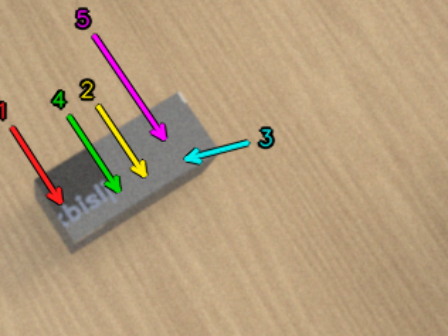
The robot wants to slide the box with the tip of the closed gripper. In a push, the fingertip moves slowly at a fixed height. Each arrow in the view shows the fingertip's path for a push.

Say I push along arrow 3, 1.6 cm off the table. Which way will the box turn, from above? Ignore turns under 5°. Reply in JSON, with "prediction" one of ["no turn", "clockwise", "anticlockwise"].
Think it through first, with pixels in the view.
The push goes from (247, 143) to (187, 158).
In the view, it goes mostly left.
The center of mass is at (123, 176).
The push's line passes through the center of mass.
Pushing left, through the center of mass, slides it with almost no turn.
Answer: {"prediction": "no turn"}
